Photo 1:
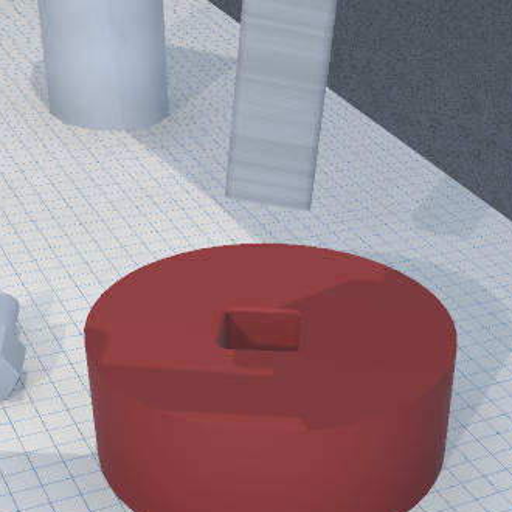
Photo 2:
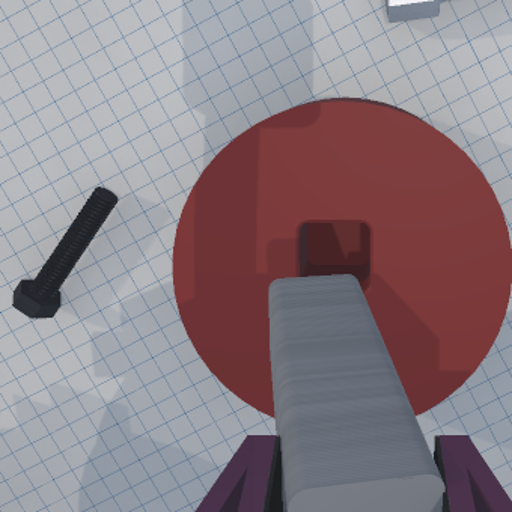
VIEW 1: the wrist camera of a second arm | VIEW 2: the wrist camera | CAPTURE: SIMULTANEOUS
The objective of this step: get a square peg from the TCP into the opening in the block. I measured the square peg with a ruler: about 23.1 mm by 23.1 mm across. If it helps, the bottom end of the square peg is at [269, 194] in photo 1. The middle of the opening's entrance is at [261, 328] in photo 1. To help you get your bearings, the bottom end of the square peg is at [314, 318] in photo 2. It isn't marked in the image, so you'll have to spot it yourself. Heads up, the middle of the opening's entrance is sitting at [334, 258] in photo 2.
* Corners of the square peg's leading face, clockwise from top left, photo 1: [230, 178], [311, 191], [310, 211], [223, 198]
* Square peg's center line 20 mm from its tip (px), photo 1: [277, 122]
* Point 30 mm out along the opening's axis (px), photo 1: [260, 238]
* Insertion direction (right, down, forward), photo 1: [-0.11, 0.81, 0.58]
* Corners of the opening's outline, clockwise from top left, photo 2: [298, 223], [370, 223], [370, 292], [299, 292]
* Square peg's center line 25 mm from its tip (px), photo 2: [326, 370]
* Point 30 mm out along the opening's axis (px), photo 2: [329, 288]
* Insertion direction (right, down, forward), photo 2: [0.00, -0.11, 0.99]
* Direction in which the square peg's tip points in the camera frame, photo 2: [-0.18, -0.21, 0.96]
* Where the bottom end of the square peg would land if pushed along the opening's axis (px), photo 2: [324, 266]
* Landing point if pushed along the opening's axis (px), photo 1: [270, 334]

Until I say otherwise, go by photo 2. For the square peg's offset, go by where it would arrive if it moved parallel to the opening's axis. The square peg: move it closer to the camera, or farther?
Closer

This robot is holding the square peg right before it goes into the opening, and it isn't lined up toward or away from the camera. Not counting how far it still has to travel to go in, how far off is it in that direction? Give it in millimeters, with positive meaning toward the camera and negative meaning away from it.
-3.5 mm

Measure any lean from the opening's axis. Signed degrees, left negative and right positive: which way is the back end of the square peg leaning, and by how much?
+11.1°

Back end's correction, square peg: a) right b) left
b

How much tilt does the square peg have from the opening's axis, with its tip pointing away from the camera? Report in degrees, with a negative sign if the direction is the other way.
-3.8

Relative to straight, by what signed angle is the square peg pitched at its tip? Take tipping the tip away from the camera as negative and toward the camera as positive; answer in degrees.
+3.8°

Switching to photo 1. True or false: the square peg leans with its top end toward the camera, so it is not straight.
False
